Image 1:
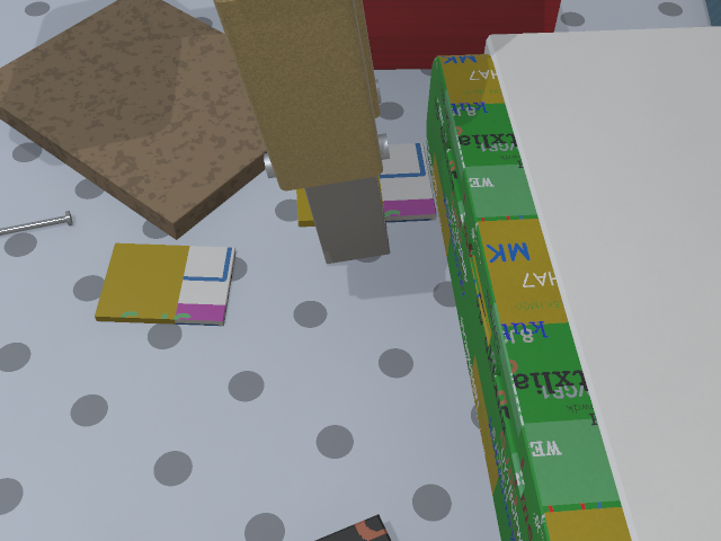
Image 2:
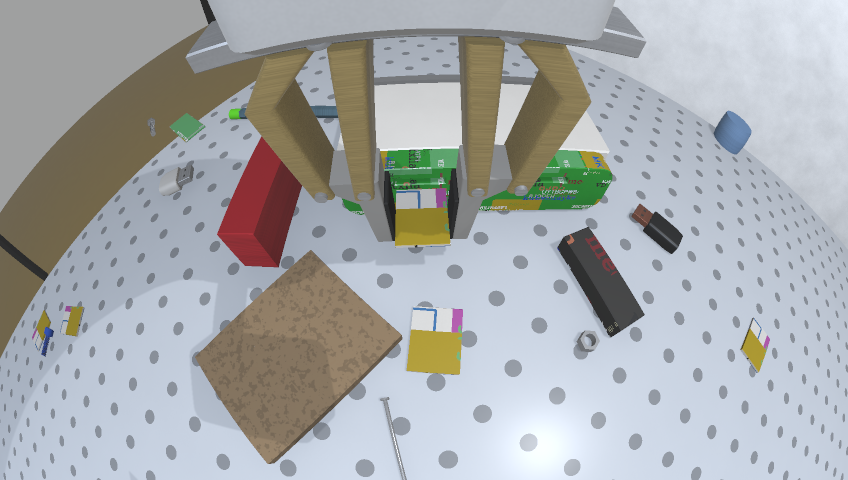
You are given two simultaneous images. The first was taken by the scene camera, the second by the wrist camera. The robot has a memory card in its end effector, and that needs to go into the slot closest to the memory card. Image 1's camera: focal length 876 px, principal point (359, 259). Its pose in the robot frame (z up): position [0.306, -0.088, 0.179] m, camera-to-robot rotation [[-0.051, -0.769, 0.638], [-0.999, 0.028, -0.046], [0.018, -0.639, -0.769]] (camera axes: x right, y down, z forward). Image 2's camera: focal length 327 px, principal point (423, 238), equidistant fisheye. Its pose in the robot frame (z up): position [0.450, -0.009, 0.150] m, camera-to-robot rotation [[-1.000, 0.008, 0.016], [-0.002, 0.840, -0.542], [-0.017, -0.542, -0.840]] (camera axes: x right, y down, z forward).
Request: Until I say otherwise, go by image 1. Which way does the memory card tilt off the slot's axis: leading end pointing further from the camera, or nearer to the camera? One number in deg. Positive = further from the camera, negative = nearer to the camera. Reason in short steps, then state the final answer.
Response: If it were straight, the memory card would be seen about 81° from end-on
It's seen about 81° from end-on
Its tail end leans 81 - 81 = 0°
Answer: 0
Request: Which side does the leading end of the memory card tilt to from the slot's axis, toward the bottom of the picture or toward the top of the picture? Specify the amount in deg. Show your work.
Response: Leading end at (429, 180)
10 mm back along its center line: (388, 182)
If it were straight, that would be at (388, 182)
The difference has a component of 0.0 px toward the bottom of the picture
At about 4.19 px/mm, that's 0.0 / 4.19 = 0.0 mm
Its tail end leans asin(0.0 / 10) = 0° that way
Answer: 0°
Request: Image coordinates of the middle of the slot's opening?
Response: (455, 179)
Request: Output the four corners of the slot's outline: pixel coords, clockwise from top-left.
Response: (448, 138), (464, 213), (462, 223), (446, 148)
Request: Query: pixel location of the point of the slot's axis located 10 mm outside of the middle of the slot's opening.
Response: (414, 181)
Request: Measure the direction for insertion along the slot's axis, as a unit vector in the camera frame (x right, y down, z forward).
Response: [1.00, -0.05, 0.07]
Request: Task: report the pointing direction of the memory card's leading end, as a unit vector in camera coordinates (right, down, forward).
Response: [1.00, -0.05, 0.07]
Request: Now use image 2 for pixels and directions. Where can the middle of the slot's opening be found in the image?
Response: (419, 181)
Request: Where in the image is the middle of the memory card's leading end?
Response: (420, 190)
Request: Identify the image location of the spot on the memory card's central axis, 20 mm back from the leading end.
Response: (422, 223)
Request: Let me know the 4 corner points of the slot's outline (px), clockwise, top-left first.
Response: (394, 180), (445, 178), (444, 183), (394, 185)
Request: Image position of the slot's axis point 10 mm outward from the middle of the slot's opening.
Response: (420, 196)
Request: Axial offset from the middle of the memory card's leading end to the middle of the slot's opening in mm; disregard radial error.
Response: 6.3 mm
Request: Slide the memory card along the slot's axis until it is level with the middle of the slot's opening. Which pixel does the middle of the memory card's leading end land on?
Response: (420, 180)
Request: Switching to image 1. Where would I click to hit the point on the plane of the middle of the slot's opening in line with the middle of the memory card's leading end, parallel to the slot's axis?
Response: (455, 179)
